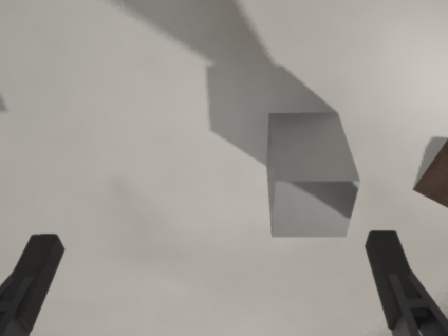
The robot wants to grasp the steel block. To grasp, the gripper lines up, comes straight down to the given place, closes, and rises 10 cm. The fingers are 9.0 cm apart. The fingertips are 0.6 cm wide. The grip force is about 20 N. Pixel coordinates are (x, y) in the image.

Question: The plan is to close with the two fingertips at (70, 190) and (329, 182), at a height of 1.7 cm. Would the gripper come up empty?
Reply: Yes
